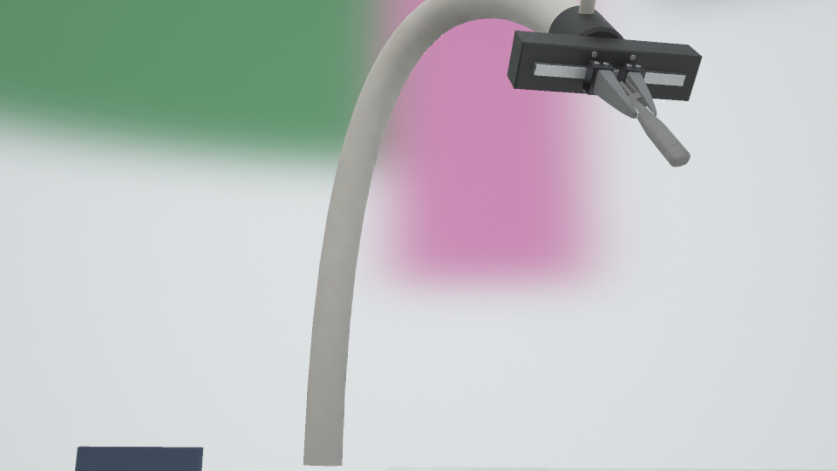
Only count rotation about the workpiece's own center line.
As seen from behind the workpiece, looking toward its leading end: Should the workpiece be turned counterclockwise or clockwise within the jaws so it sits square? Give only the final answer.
Counterclockwise
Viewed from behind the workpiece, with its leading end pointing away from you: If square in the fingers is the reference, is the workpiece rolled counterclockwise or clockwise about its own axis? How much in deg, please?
29° clockwise
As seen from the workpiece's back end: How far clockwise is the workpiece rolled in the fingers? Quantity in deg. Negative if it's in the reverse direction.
29
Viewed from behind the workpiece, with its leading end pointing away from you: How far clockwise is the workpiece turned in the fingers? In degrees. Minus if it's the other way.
29
